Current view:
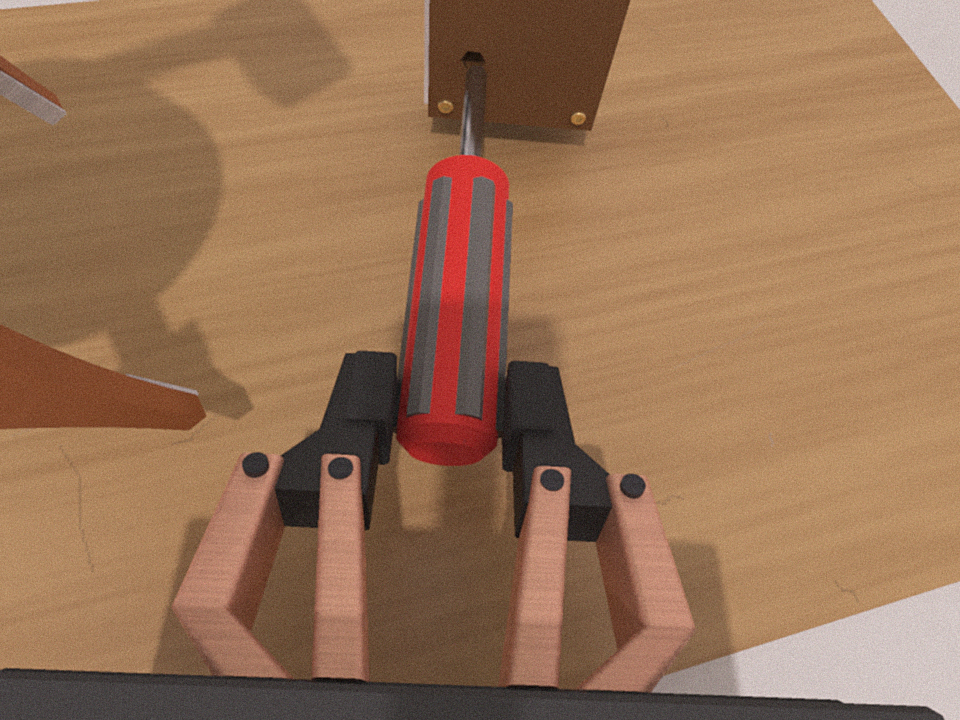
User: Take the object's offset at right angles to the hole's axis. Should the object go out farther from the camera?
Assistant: No
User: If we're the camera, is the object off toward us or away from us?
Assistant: away from us
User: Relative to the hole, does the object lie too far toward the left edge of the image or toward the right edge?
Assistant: It lies too far toward the right edge.
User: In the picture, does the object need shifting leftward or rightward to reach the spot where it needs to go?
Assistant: It needs shifting leftward.
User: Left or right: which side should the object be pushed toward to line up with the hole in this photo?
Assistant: left
